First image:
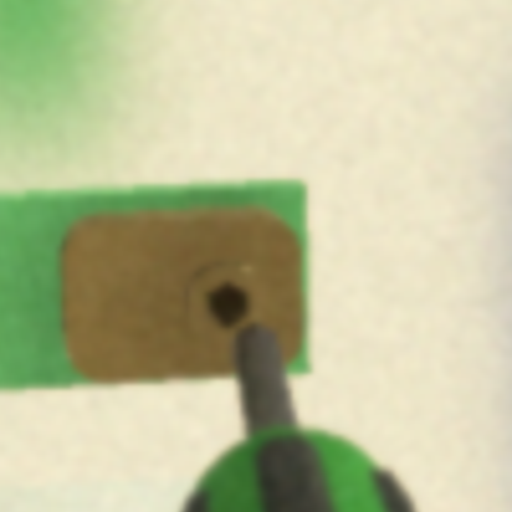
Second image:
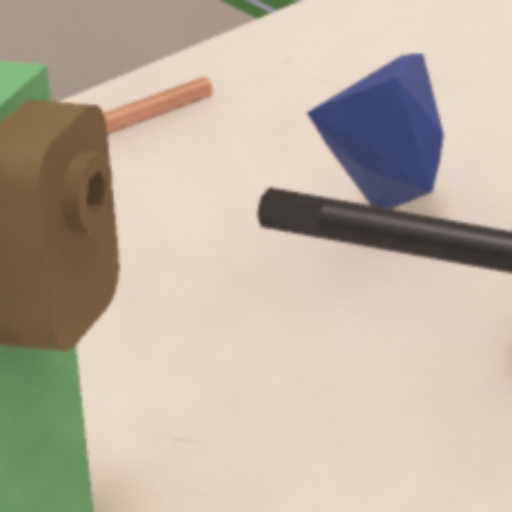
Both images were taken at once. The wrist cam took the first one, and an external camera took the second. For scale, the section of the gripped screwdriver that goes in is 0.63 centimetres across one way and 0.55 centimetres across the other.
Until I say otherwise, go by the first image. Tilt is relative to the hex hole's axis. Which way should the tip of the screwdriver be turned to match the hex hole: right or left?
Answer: Left
